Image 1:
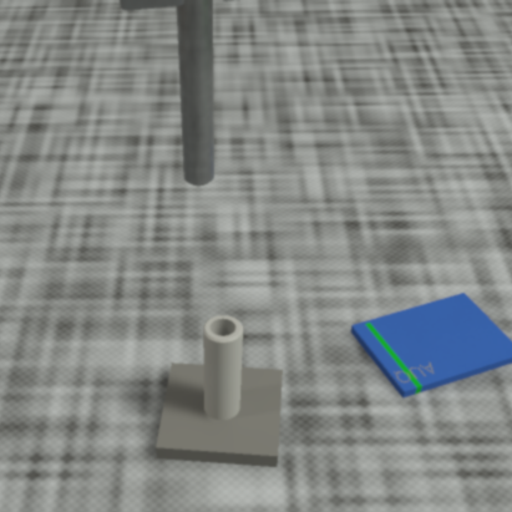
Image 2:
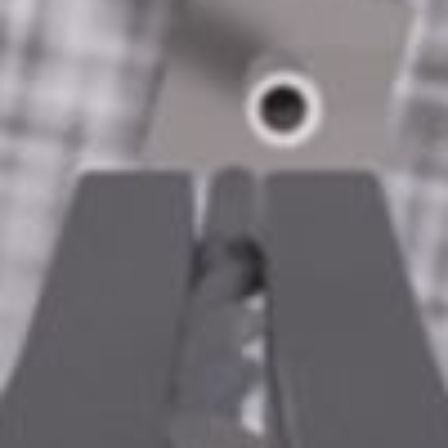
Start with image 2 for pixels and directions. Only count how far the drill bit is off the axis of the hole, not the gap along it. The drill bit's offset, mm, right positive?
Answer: -4.7 mm
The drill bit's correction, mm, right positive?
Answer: 4.7 mm
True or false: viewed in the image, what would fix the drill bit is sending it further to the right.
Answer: True
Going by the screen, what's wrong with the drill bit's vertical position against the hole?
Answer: It's low
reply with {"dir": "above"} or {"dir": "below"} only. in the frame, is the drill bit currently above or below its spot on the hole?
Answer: {"dir": "below"}
